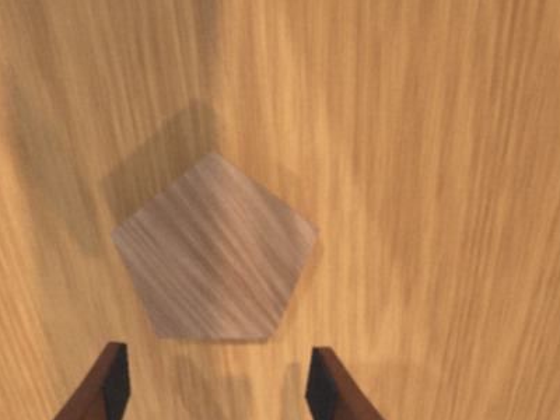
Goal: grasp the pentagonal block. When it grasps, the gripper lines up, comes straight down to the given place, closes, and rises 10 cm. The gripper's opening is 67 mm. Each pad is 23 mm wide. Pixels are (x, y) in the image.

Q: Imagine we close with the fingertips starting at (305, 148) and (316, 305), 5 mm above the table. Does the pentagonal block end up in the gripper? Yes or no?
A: No
